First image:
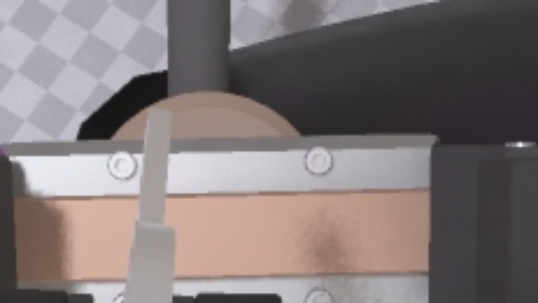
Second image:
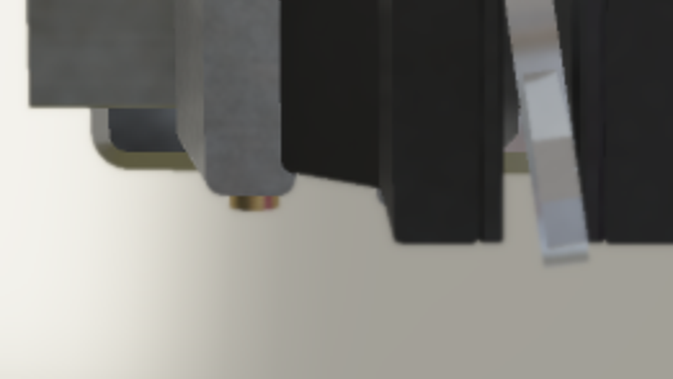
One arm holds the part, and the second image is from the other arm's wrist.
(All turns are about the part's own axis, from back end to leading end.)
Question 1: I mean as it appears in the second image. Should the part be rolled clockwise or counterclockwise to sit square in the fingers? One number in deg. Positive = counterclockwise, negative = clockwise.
-8
